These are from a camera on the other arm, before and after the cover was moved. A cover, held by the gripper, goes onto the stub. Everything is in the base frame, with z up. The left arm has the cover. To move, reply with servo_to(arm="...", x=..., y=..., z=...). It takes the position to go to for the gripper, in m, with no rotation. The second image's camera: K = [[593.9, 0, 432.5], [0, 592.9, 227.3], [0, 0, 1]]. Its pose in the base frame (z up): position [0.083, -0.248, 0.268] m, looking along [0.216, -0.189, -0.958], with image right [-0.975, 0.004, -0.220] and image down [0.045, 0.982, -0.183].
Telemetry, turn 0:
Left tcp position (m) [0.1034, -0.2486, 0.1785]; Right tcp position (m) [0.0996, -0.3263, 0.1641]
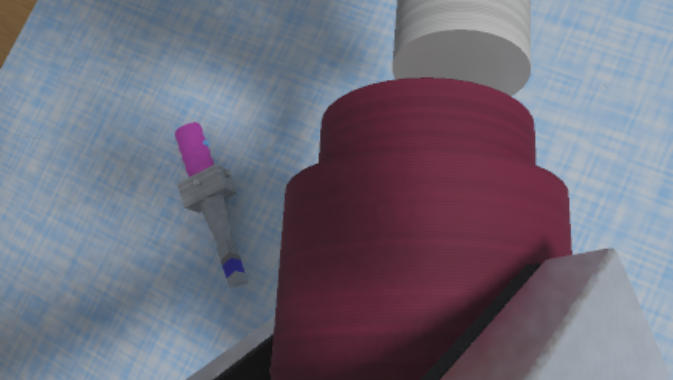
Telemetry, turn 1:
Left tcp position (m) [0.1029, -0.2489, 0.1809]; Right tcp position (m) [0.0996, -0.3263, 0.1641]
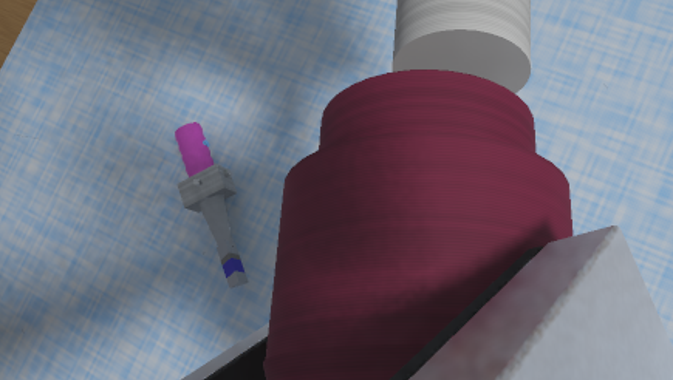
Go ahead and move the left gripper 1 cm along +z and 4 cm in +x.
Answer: servo_to(arm="left", x=0.1429, y=-0.2489, z=0.1909)
